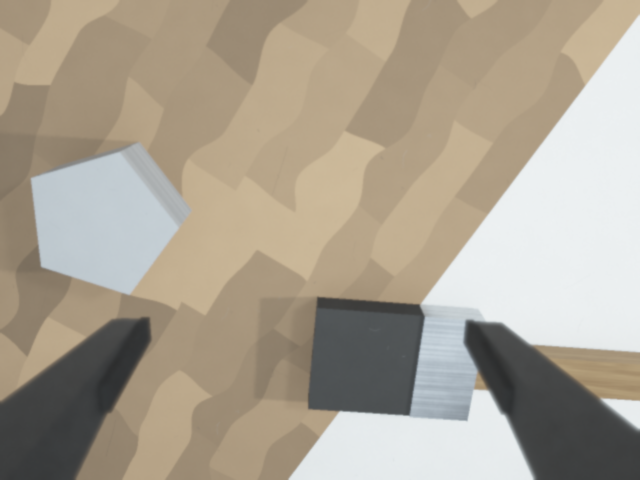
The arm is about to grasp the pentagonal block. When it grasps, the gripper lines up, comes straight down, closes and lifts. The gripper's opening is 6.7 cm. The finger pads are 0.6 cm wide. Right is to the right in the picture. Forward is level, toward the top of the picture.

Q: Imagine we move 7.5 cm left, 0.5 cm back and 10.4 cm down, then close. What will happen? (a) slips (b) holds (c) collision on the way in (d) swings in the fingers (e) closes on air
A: b

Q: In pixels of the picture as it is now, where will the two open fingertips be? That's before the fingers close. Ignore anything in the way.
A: (25, 218) and (201, 221)

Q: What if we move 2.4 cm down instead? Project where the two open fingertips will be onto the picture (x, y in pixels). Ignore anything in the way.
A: (176, 285) and (440, 287)

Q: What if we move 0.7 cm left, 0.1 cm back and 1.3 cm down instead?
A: (137, 308) and (421, 311)

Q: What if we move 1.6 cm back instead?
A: (157, 394) and (458, 396)

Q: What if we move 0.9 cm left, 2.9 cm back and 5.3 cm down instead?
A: (173, 337) and (386, 338)

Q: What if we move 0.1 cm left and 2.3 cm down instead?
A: (172, 286) and (438, 289)
